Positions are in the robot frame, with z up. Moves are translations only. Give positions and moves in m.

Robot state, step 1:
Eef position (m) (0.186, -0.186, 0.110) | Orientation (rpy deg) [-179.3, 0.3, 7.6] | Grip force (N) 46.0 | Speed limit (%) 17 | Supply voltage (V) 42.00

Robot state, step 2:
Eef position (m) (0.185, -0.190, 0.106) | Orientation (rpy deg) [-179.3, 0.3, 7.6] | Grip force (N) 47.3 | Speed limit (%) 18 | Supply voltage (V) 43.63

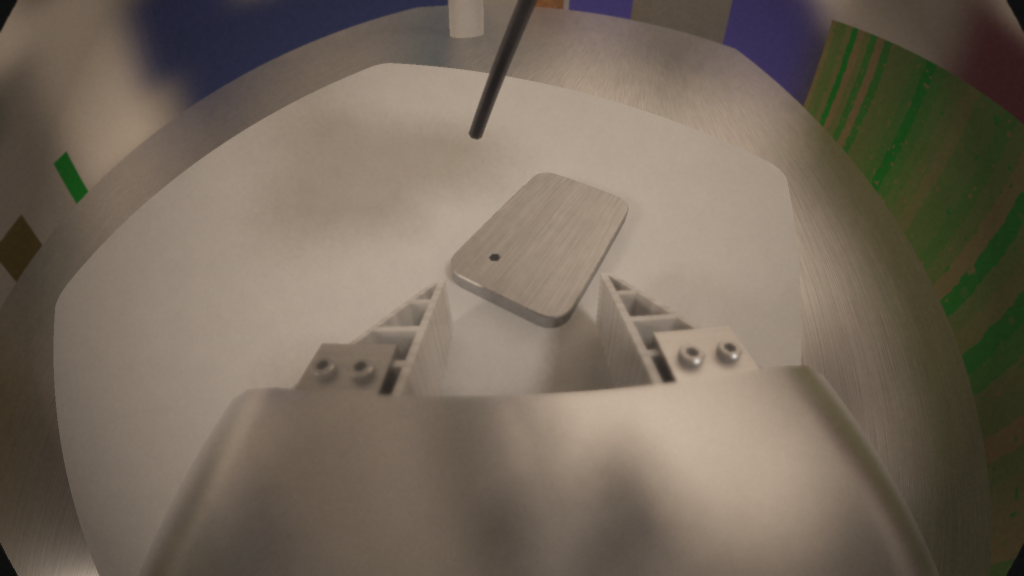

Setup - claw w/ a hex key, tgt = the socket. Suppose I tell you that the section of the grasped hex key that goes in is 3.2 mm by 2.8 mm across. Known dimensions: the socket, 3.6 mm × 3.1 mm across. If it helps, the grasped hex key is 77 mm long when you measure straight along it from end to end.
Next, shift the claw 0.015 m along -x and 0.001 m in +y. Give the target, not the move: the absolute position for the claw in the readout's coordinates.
(0.170, -0.189, 0.106)
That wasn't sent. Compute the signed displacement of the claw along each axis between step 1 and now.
(-0.001, -0.004, -0.004)
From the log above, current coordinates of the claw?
(0.185, -0.190, 0.106)
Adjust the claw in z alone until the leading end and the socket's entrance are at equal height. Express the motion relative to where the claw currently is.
(0.000, 0.000, -0.043)
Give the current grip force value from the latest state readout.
47.3 N
